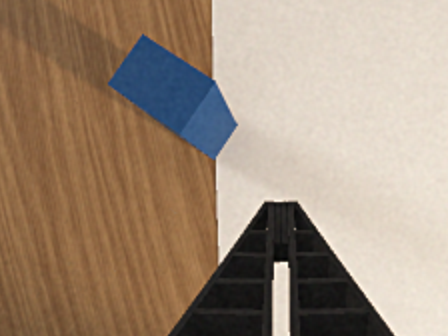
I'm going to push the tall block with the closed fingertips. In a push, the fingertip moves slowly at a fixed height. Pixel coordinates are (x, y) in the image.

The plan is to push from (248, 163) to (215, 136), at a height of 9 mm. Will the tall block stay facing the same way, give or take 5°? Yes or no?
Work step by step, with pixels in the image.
In the image, it goes mostly left.
The center of mass is at (184, 108). Projected to the push's height, it's at (198, 123).
The push's line passes through the center of mass.
Pushing left, through the center of mass, slides it with almost no turn.
Answer: Yes
